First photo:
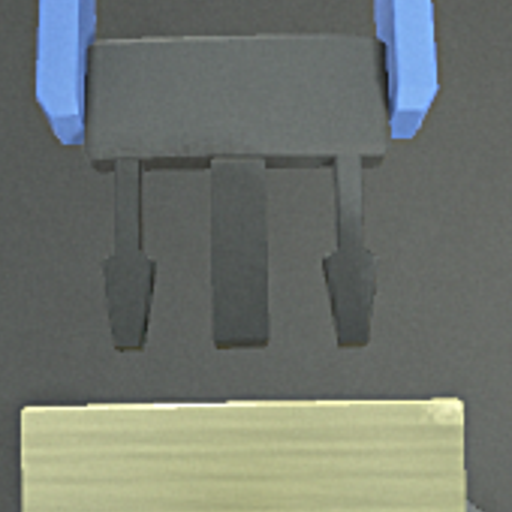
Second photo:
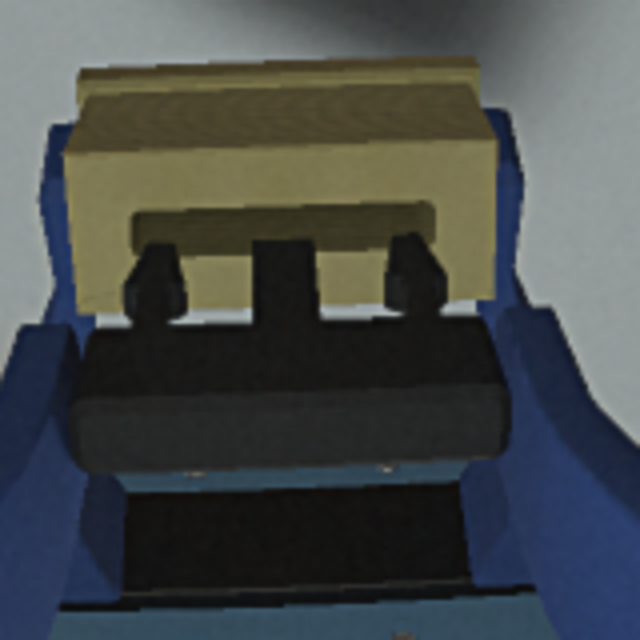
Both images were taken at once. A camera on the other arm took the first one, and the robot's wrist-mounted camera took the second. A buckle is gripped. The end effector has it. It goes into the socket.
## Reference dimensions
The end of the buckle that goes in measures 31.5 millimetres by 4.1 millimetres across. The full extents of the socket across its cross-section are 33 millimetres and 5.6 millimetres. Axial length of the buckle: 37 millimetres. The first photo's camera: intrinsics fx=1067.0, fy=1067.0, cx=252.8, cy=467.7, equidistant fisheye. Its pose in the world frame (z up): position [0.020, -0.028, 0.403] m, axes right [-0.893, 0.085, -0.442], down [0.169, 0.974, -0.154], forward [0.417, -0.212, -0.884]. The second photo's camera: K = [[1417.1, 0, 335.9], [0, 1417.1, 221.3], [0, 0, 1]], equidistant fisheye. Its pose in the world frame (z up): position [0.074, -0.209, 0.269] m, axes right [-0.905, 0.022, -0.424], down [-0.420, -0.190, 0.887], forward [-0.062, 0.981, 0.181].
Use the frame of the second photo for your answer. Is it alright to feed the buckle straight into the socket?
Yes. It's lined up and straight, so guide it straight in.

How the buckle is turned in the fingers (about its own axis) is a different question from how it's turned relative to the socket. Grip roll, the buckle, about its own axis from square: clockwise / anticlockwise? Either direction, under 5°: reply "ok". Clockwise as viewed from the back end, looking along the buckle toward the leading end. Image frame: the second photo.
ok

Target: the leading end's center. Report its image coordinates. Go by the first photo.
[240, 346]

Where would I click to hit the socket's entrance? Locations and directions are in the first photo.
[242, 409]

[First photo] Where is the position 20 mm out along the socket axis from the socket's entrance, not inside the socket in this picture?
[239, 235]

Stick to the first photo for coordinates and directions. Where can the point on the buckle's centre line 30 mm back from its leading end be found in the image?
[236, 96]

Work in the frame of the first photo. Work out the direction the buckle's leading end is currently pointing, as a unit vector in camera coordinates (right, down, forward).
[0.02, 1.00, -0.03]

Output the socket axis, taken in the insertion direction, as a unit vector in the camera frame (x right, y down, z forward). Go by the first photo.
[0.02, 1.00, -0.03]

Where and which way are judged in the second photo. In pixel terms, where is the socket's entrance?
[283, 229]

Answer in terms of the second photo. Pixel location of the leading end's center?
[284, 255]

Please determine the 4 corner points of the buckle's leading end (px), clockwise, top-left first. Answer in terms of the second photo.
[144, 242], [421, 232], [421, 269], [147, 279]

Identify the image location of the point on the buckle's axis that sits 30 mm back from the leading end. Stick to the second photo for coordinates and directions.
[289, 396]

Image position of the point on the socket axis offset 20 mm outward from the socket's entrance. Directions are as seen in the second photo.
[285, 309]

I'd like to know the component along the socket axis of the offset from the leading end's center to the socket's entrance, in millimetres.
7.1 mm

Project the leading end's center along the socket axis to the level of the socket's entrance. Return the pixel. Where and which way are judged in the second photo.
[283, 229]

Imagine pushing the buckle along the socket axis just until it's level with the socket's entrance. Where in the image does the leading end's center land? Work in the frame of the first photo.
[242, 409]
